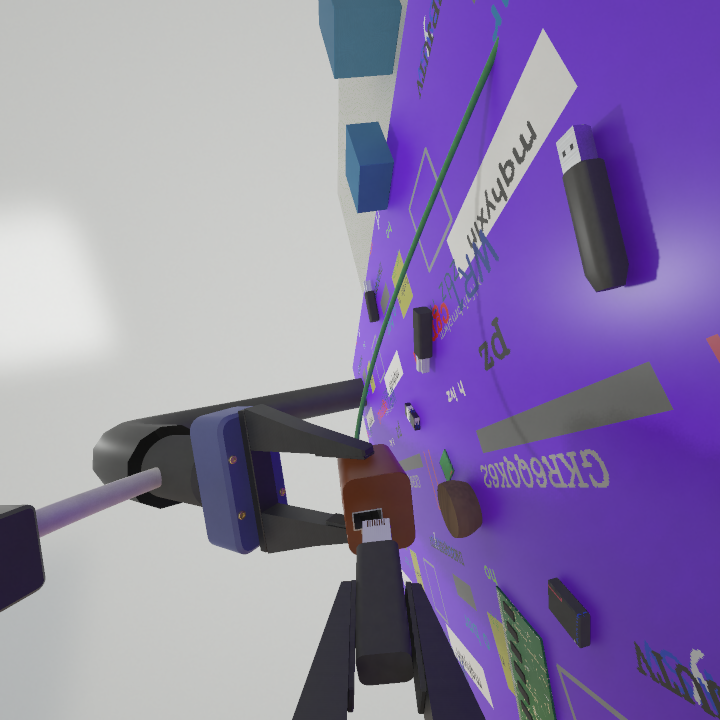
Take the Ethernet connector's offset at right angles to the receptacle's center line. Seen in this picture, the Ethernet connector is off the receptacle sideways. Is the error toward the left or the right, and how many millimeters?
Toward the right, 2.9 mm

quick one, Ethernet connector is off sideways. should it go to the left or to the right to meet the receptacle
to the left

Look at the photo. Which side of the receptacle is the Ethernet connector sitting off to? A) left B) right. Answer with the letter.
B

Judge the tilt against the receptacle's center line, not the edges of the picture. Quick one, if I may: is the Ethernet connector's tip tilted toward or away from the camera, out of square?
Toward

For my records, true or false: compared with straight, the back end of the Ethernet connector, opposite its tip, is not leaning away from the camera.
False

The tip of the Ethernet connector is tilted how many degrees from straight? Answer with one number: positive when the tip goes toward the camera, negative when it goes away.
+11°

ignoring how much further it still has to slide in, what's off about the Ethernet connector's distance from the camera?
it's too far

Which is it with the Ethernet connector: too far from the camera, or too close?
Too far from the camera, 2.6 mm.

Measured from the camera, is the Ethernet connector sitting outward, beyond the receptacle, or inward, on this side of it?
Outward

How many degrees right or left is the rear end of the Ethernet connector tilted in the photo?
10° left.
